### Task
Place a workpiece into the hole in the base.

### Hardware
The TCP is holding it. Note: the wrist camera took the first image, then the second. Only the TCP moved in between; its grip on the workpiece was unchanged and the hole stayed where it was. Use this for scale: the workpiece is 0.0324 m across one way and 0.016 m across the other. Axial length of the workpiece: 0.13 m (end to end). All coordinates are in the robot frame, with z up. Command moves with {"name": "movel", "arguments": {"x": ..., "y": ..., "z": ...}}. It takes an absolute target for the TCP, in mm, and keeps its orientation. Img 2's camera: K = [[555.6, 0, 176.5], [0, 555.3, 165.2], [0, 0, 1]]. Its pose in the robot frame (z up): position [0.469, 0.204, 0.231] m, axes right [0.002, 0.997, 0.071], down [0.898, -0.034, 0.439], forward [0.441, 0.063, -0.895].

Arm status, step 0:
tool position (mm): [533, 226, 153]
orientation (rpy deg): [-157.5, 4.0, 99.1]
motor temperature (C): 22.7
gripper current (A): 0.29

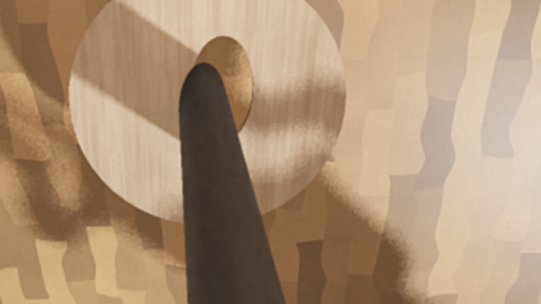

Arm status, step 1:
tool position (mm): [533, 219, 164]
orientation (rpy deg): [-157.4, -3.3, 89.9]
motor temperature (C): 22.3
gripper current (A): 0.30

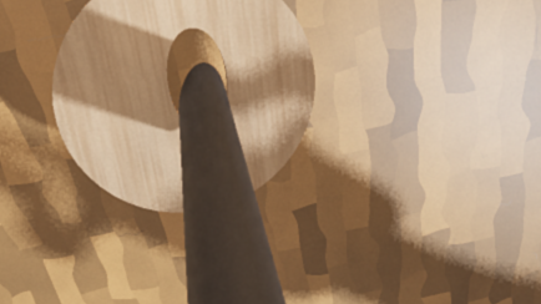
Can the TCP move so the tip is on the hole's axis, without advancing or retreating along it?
{"name": "movel", "arguments": {"x": 527, "y": 218, "z": 164}}

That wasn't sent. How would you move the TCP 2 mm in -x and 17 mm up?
{"name": "movel", "arguments": {"x": 531, "y": 219, "z": 181}}
